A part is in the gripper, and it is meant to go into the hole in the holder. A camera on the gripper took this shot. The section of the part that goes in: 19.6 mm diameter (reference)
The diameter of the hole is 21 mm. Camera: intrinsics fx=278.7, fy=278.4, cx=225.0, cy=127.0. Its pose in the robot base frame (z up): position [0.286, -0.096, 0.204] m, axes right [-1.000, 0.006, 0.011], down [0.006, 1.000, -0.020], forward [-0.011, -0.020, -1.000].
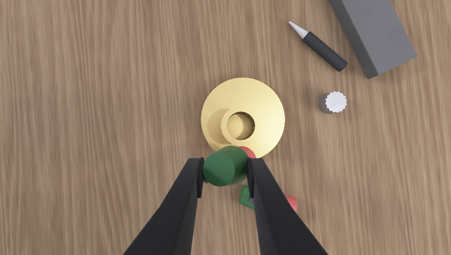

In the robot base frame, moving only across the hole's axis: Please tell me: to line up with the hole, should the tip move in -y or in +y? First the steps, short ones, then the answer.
Move right ≈ 1.2 mm, along [-1.00, 0.01, 0.00]
Move down in the image ≈ -23.4 mm, along [0.01, 1.00, 0.00]
y: 1.2 × 0.01 + -23.4 × 1.0 = -23.4 mm
Answer: -y
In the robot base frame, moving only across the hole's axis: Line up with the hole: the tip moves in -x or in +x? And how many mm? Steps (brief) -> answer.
Move right ≈ 1.2 mm, along [-1.00, 0.01, 0.00]
Move down in the image ≈ -23.4 mm, along [0.01, 1.00, 0.00]
x: 1.2 × -1.0 + -23.4 × 0.01 = -1.4 mm
Answer: -x, 1.4 mm
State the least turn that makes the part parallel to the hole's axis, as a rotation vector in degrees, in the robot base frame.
[-1, -18, 0]
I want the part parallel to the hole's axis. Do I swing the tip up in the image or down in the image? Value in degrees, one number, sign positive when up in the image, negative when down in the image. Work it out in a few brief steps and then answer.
Tip at x=241, y=161
30 mm back along its center line: x=228, y=166
If it were straight, that would be at x=245, y=167
The difference has a component of 0.9 px up in the image
At about 1.89 px/mm, that's 0.9 / 1.89 = 0.5 mm
Its tail end leans asin(0.5 / 30) = 1° that way, so its tip points down in the image
Answer: +1
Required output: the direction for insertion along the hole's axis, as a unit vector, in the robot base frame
[0.00, 0.00, -1.00]
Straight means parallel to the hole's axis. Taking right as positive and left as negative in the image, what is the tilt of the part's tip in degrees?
18°
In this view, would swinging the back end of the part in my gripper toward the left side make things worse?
Yes
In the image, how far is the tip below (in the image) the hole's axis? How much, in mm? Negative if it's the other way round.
+23.4
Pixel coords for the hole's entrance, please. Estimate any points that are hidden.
x=240, y=125
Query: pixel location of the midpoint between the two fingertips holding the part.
x=225, y=165
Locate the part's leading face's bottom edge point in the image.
x=241, y=176
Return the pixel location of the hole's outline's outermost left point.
x=226, y=125
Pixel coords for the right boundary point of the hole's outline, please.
x=255, y=125
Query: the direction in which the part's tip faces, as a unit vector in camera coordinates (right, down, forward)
[0.30, 0.03, 0.95]
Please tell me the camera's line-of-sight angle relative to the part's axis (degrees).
15 degrees
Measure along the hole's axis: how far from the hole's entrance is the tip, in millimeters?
Can't tell exactly when looking along the axis: about 17 to 38 mm. A look from the side would help.
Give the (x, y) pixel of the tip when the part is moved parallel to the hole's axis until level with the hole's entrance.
x=239, y=157
